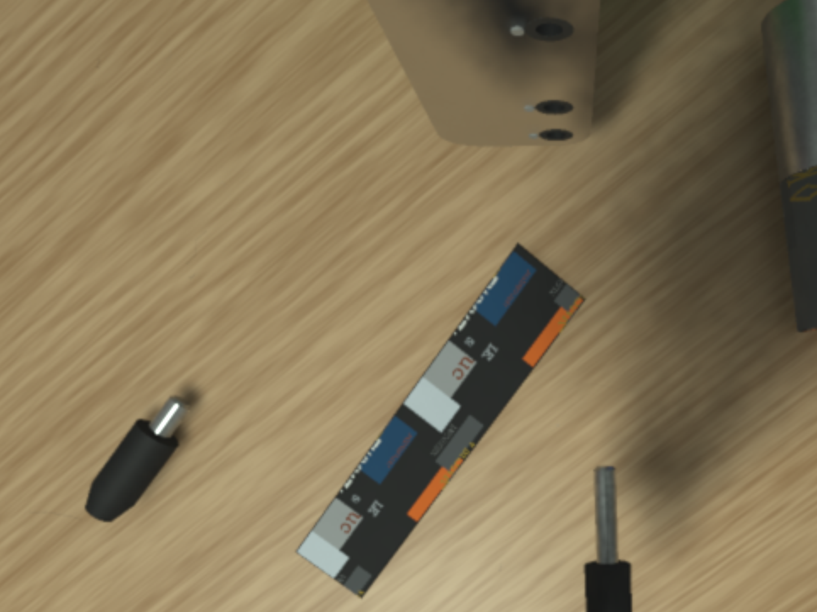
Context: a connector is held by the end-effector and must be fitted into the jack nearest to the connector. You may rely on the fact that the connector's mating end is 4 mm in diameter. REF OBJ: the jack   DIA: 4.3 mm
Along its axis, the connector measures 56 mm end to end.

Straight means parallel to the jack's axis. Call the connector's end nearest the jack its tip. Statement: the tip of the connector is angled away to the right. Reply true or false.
false
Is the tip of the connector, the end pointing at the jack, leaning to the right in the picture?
No
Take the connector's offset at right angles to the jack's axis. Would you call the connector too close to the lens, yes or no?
No
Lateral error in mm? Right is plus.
8.6 mm
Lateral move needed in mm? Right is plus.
-8.6 mm
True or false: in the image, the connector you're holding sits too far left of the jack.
False
